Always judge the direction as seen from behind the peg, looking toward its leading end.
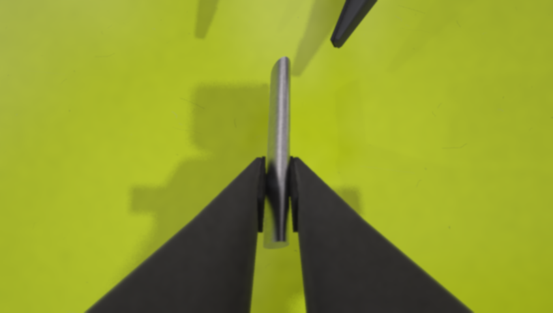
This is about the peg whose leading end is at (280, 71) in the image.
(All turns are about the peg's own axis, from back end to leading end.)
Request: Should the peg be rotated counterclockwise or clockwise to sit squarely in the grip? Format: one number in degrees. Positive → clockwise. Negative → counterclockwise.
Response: -15
